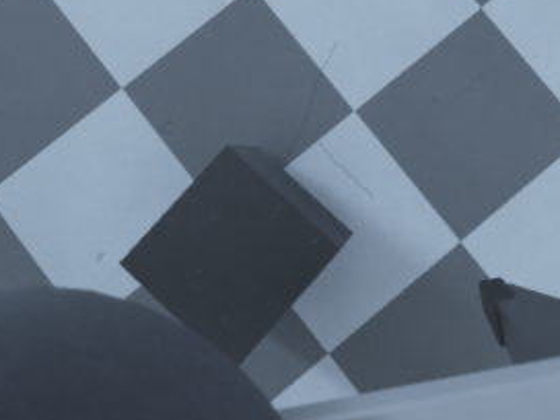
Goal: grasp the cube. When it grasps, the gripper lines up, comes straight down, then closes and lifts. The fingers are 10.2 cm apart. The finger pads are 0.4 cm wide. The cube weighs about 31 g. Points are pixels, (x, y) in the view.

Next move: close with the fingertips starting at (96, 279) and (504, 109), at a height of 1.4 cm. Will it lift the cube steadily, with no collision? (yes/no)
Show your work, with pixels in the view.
Way in: clear.
The fingers overlap it by 1.8 cm from their tips.
Width at the pads: 3.4 cm
Once gripped, the pads press on it about 10° from head-on.
Weight: about 31 g
Center of mass: (247, 246), 0.8 cm horizontally from the middle of where it's gripped
The pads can hold that.
Answer: yes
